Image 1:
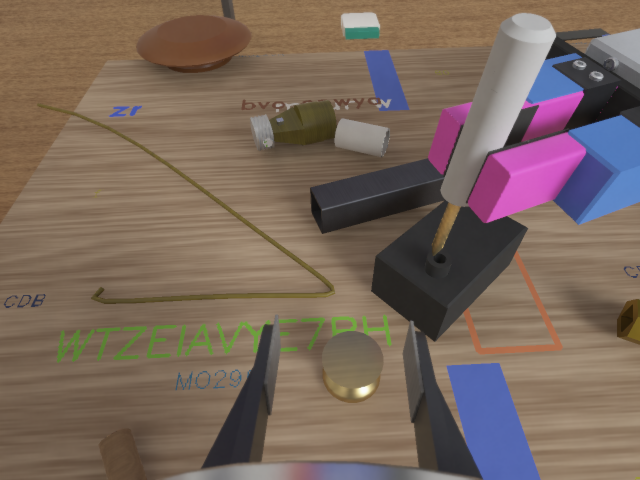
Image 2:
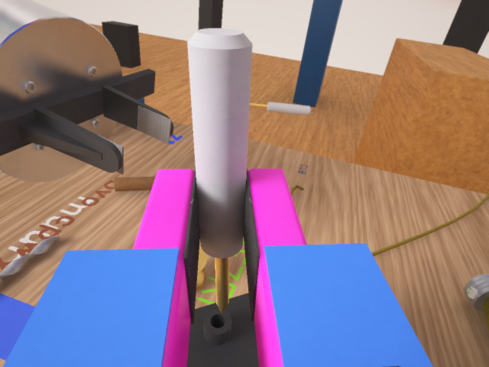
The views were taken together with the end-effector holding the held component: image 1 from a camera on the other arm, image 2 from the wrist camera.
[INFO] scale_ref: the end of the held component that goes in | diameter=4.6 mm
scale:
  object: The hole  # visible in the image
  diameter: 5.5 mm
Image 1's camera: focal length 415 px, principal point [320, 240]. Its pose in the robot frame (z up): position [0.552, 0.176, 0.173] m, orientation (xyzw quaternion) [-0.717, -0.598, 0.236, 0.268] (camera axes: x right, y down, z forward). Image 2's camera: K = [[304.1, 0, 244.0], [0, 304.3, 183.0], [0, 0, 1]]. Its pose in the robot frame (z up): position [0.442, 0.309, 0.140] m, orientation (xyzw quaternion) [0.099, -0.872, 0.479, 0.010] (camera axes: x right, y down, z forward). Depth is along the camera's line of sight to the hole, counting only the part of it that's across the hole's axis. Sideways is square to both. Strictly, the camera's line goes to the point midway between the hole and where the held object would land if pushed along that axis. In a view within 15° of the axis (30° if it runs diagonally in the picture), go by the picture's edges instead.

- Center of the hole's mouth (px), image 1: [439, 258]
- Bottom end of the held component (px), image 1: [433, 255]
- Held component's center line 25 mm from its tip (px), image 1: [449, 216]
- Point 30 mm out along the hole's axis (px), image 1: [455, 206]
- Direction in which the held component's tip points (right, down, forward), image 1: [-0.03, 0.62, 0.79]
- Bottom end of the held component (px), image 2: [222, 312]
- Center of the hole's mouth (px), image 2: [217, 321]
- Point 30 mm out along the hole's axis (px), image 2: [224, 265]
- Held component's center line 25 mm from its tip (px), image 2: [222, 268]
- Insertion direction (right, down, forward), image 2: [-0.11, 0.83, 0.54]
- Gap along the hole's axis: 1 mm
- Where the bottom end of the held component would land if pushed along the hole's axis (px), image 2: [222, 315]
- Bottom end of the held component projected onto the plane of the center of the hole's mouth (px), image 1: [432, 257]
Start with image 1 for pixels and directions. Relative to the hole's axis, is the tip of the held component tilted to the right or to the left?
Left
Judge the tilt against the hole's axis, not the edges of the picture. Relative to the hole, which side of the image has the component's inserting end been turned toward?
Left
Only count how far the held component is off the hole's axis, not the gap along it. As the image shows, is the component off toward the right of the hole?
No
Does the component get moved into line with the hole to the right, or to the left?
right
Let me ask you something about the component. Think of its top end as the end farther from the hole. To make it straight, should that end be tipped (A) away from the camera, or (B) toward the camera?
A
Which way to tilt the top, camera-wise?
Away from the camera.
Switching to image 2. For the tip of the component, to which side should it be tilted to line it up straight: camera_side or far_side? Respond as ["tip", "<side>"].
["tip", "camera_side"]
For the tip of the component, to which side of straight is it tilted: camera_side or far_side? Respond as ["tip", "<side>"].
["tip", "far_side"]
